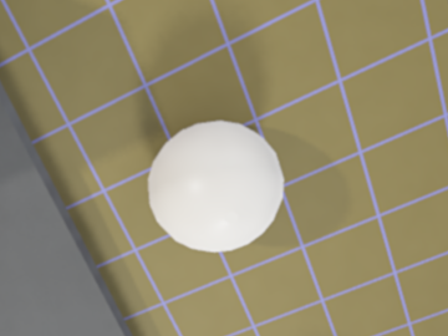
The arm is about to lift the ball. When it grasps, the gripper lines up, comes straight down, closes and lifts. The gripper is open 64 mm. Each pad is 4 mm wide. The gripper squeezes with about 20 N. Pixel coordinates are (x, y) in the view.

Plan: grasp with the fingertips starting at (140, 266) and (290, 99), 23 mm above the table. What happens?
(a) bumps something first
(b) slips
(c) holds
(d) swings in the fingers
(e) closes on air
c
